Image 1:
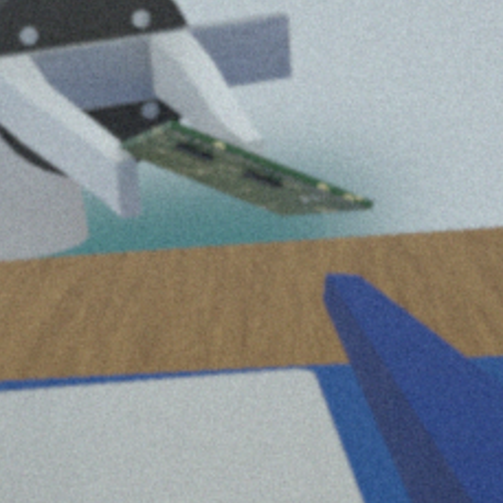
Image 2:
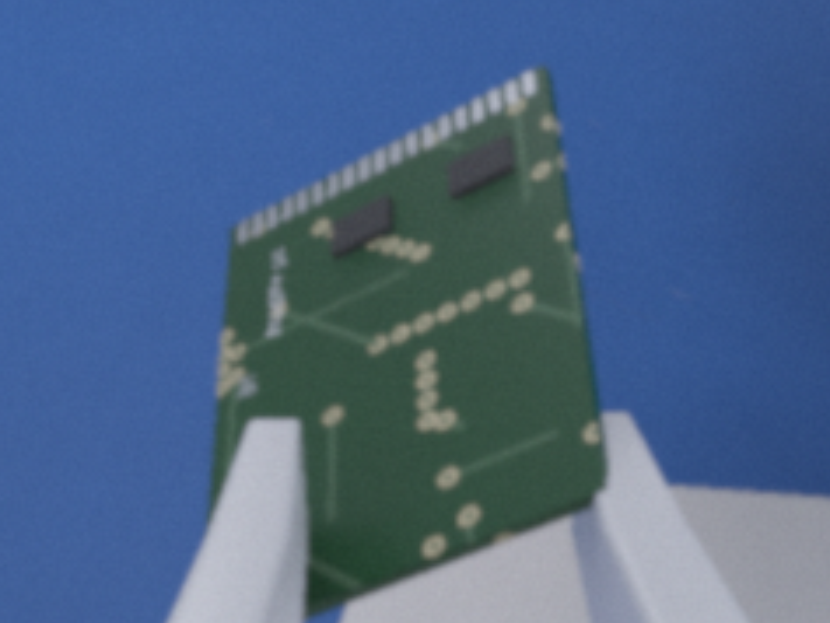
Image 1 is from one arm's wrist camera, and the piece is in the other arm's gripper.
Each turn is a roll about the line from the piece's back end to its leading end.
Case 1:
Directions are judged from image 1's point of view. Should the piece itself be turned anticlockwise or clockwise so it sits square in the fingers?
Anticlockwise
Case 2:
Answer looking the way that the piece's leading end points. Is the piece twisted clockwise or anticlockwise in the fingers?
Anticlockwise
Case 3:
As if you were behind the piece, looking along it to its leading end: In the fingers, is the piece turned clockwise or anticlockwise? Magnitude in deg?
Anticlockwise, 31°
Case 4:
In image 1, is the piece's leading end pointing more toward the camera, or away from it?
Toward
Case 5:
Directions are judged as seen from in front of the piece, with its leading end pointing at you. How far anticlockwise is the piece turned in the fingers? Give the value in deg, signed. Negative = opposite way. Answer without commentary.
-31
